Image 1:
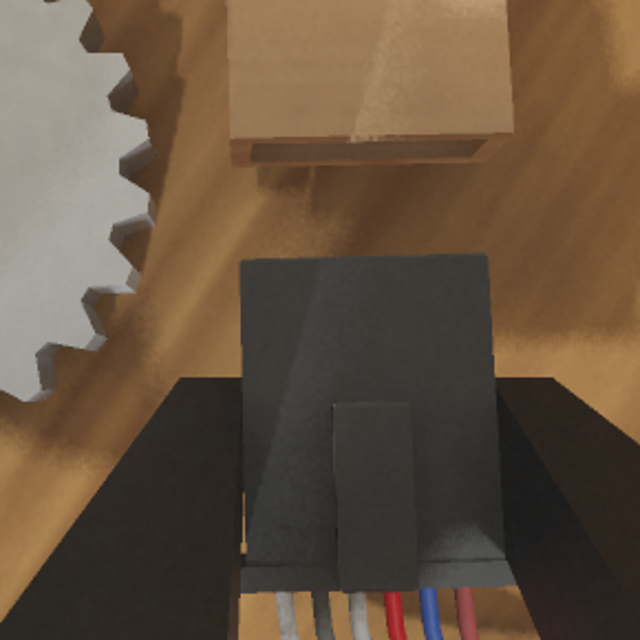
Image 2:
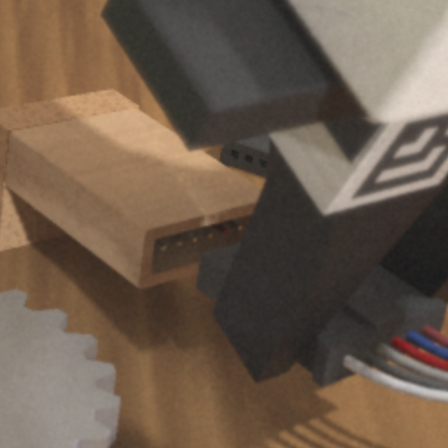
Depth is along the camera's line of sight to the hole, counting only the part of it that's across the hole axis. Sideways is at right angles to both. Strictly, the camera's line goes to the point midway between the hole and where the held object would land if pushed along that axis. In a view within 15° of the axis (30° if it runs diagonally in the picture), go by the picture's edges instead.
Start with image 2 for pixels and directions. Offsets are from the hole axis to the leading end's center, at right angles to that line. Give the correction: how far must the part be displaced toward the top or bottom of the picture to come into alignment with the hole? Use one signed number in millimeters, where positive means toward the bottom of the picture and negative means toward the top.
+2 mm
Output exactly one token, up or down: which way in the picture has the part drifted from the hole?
up
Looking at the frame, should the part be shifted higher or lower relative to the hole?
Lower
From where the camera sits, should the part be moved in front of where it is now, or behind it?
behind
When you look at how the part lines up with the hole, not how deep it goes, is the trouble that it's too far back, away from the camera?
No
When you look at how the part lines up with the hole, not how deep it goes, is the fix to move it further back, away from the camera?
Yes
